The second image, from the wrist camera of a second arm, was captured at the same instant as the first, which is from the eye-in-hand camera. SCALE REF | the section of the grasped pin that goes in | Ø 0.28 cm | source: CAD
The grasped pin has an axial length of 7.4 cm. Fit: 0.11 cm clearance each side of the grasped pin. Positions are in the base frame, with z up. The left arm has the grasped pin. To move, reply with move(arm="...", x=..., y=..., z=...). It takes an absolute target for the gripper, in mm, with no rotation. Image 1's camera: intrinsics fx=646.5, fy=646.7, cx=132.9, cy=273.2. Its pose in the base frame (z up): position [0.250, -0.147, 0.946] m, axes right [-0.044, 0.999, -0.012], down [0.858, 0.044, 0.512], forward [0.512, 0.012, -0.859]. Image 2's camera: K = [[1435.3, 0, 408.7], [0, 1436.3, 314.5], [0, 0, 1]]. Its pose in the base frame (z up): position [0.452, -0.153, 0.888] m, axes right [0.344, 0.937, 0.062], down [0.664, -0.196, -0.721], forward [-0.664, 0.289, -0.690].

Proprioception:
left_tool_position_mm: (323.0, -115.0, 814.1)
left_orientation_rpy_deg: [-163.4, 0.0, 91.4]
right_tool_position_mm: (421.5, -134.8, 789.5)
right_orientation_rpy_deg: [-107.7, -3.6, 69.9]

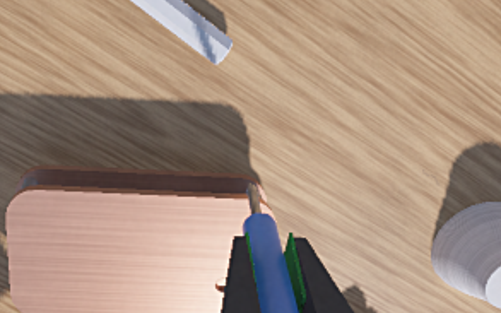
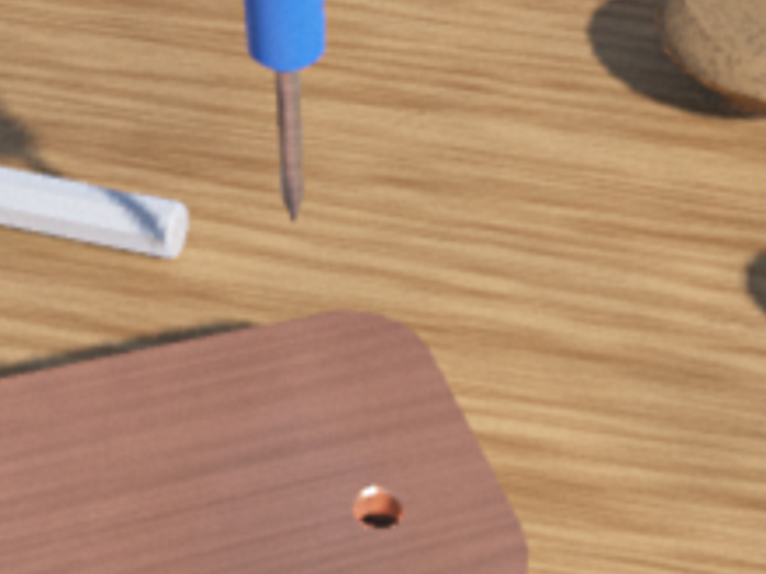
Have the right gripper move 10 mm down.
move(arm="right", x=421.5, y=-134.8, z=779.5)

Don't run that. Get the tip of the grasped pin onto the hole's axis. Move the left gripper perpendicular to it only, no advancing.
move(arm="left", x=362.7, y=-117.3, z=814.1)
